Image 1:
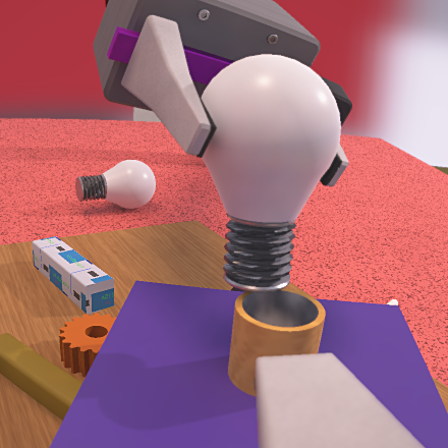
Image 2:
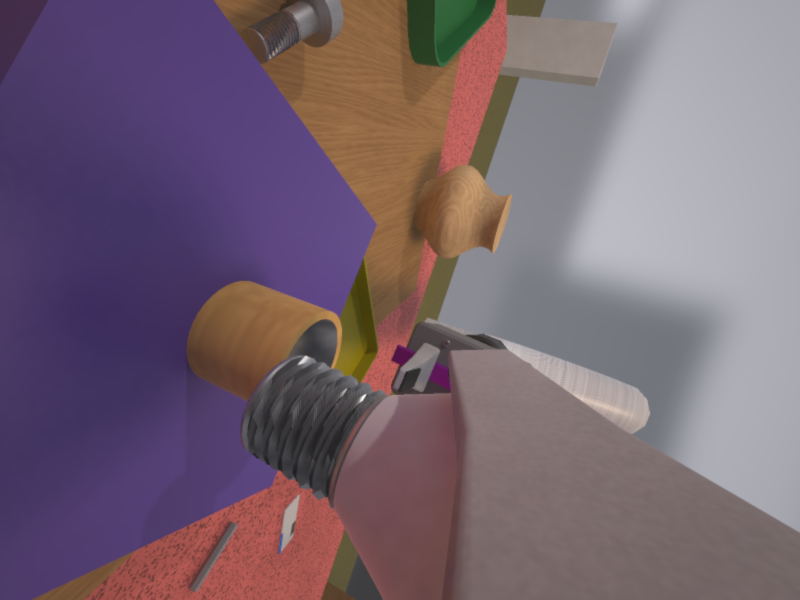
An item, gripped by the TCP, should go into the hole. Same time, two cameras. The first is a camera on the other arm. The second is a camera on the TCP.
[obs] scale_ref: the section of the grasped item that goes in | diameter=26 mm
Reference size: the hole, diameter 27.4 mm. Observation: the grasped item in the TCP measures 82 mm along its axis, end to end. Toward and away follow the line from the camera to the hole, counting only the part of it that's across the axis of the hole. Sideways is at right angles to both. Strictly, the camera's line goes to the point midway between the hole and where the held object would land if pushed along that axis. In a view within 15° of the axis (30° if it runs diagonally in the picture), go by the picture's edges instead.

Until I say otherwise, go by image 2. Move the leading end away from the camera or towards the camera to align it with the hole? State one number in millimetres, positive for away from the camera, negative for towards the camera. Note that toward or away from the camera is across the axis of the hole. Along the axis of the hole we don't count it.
11.9

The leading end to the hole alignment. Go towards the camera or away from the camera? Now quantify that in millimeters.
away, 11.9 mm

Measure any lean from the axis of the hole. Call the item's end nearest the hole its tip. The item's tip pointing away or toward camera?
away

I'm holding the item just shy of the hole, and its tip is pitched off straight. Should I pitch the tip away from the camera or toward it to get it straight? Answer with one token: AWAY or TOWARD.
TOWARD

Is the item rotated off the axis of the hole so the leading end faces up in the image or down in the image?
up

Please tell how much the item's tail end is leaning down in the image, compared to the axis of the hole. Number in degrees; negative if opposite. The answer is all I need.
2

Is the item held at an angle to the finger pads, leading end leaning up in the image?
yes
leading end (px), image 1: [256, 280]
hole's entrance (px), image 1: [280, 307]
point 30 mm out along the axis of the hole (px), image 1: [291, 227]
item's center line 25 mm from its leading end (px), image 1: [261, 215]
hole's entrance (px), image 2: [311, 364]
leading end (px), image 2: [280, 401]
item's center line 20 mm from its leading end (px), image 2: [347, 439]
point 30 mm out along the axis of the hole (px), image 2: [406, 406]
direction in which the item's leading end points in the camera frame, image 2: [-0.87, -0.31, 0.37]
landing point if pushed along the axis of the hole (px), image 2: [270, 397]
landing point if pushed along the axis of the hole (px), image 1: [255, 287]
